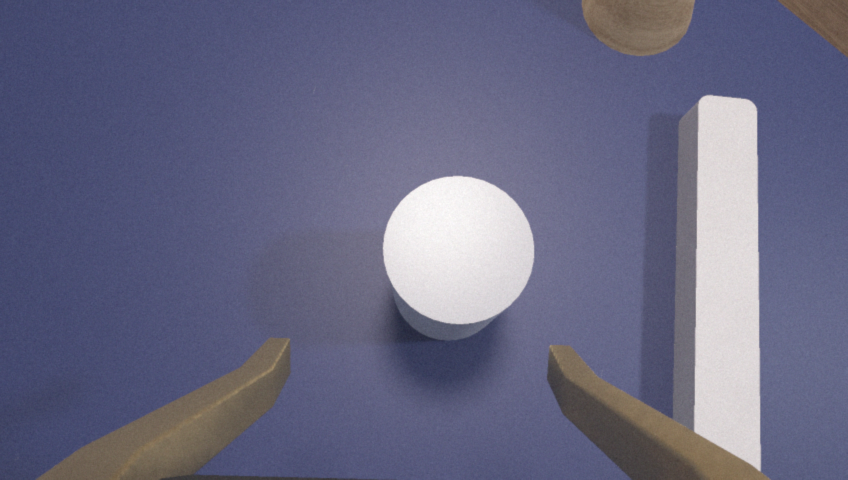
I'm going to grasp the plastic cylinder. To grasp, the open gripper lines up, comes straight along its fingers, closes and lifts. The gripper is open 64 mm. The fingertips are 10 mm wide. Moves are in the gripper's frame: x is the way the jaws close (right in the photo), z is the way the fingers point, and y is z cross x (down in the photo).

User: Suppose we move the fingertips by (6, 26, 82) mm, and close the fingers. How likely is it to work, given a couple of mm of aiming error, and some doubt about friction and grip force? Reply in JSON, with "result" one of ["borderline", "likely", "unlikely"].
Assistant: {"result": "unlikely"}
